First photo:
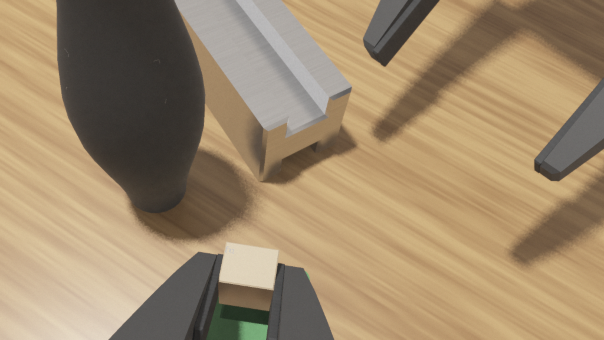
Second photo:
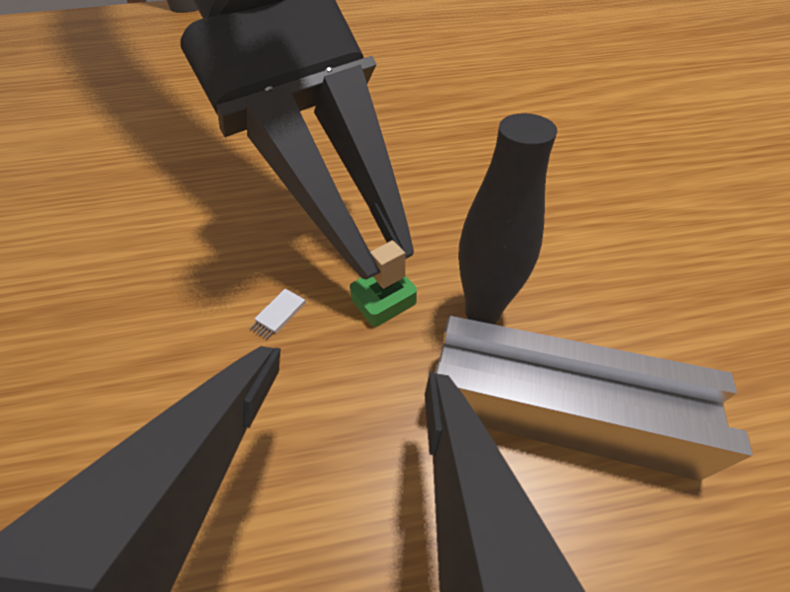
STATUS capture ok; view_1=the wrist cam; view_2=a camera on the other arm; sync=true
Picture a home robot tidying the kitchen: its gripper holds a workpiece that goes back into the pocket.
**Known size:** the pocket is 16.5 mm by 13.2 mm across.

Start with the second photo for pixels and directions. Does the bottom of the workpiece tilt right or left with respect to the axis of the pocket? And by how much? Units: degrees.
0 degrees

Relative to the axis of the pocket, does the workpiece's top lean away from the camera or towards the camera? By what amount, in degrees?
0 degrees

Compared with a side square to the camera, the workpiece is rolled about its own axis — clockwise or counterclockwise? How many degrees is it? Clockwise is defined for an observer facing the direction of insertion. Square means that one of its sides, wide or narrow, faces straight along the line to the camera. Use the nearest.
counterclockwise, 32 degrees
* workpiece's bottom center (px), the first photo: (247,288)
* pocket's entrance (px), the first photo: (249,301)
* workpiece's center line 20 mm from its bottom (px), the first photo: (249,265)
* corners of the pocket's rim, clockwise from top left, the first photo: (227,277), (277,285), (271,325), (219,317)
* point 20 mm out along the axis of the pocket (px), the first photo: (251,280)
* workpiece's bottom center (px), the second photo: (388,276)
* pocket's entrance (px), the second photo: (386,286)
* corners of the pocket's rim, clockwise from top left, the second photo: (368,285), (391,273), (404,287), (381,300)
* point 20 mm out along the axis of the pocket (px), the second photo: (385,263)
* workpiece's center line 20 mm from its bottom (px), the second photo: (387,252)
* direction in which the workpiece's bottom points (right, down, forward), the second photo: [0.03, 0.62, 0.79]
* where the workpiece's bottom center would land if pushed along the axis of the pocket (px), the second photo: (389,286)
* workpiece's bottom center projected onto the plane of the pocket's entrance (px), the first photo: (246,297)

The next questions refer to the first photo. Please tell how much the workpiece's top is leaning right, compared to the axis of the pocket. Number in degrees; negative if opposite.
0
